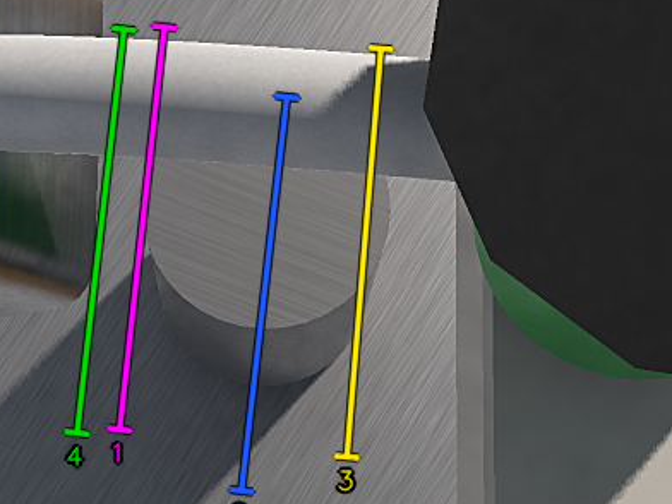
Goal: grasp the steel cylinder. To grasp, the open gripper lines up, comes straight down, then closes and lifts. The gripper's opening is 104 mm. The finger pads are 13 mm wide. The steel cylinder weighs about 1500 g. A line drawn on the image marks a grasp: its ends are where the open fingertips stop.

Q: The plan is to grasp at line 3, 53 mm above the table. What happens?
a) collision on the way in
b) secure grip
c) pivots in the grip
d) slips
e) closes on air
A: d
